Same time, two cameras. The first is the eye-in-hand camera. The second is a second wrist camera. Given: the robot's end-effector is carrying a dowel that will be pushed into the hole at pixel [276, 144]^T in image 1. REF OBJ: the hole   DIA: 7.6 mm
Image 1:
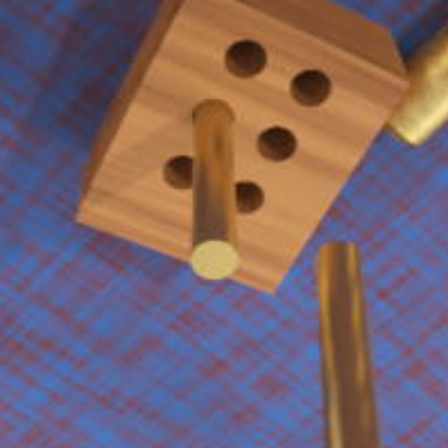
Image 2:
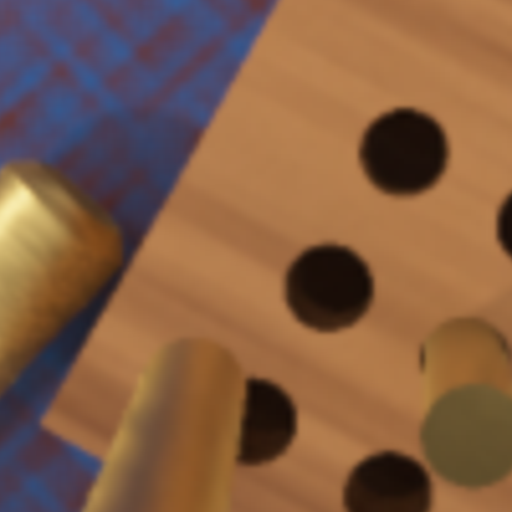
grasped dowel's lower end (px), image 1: (338, 260)
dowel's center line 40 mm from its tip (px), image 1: (352, 433)
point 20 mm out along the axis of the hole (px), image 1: (283, 198)
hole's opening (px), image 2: (328, 288)
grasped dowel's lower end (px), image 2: (193, 388)
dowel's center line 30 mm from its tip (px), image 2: (168, 477)
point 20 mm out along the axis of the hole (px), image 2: (317, 306)
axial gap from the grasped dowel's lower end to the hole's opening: 44.8 mm
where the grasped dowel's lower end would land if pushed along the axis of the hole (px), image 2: (246, 329)
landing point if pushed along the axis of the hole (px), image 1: (314, 126)
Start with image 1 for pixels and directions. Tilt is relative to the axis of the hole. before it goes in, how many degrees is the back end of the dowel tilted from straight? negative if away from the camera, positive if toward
+3°
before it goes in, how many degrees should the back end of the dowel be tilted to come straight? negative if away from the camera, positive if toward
-3°
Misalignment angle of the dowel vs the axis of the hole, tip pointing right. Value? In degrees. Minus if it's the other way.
+3
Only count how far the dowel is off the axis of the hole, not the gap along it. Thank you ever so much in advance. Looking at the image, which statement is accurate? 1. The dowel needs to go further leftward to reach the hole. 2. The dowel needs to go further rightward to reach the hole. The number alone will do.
1
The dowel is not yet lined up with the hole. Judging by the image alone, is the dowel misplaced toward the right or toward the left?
Toward the right
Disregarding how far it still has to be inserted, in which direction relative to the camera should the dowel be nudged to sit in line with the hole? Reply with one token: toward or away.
away
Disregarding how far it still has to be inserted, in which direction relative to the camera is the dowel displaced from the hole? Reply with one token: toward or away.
toward
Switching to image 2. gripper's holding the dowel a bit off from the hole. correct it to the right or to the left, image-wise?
to the right
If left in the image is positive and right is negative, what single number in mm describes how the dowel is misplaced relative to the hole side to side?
+6.9 mm
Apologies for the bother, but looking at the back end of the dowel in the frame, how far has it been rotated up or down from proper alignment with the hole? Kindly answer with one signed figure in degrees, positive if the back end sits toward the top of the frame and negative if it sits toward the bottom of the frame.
-3°
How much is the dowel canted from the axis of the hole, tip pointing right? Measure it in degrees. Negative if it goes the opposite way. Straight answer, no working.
-3
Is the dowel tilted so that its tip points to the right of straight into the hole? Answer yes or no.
no
